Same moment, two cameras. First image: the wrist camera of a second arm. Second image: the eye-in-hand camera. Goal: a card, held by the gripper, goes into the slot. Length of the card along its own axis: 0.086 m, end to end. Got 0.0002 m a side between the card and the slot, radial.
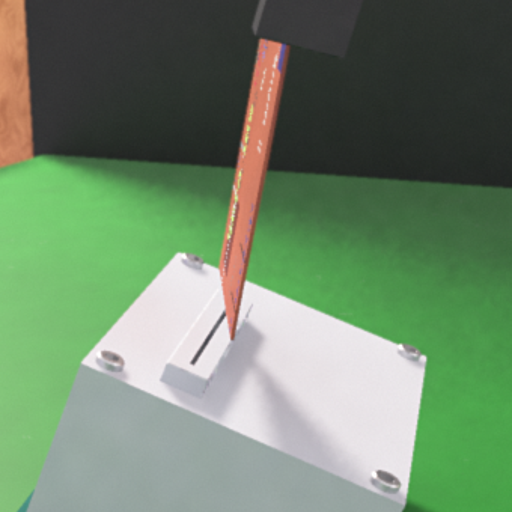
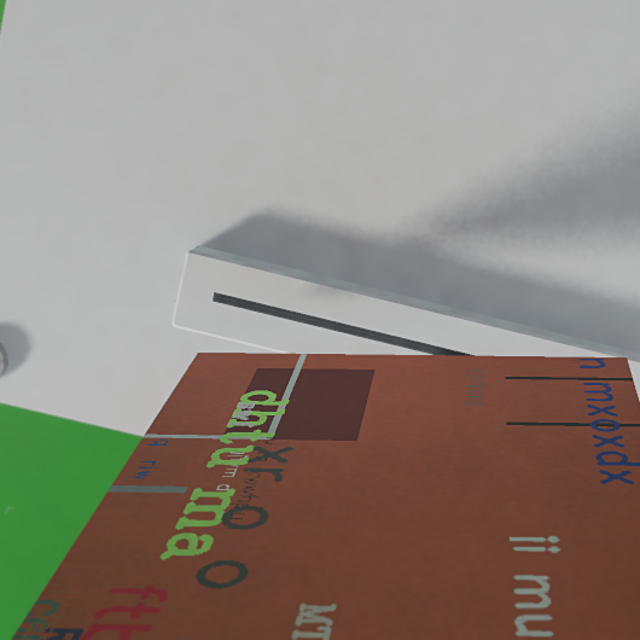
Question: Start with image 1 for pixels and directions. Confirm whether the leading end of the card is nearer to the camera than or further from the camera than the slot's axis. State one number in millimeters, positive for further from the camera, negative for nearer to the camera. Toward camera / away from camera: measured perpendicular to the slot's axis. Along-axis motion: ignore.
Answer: 0
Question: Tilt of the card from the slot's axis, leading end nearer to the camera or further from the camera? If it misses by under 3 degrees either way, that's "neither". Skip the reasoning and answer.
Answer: neither
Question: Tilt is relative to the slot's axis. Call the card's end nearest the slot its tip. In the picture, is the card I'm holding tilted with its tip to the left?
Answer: No
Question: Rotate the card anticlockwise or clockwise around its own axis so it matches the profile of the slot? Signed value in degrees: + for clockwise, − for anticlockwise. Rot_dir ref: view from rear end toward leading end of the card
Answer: 14
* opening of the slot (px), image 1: [214, 329]
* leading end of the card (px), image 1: [225, 302]
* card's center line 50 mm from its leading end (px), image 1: [263, 99]
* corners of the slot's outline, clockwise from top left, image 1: [230, 300], [234, 302], [195, 364], [190, 362]
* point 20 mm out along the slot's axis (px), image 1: [243, 258]
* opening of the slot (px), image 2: [412, 345]
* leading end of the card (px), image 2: [411, 357]
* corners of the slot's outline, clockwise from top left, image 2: [222, 293], [603, 386], [600, 395], [220, 303]
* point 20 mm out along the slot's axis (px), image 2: [407, 379]
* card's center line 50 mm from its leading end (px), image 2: [367, 598]
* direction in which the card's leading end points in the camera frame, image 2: [0.04, -0.35, 0.94]
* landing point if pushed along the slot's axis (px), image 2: [413, 345]
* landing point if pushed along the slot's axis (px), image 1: [214, 329]
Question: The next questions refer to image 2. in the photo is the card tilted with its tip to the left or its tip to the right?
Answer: right
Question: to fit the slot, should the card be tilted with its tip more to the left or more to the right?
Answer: left
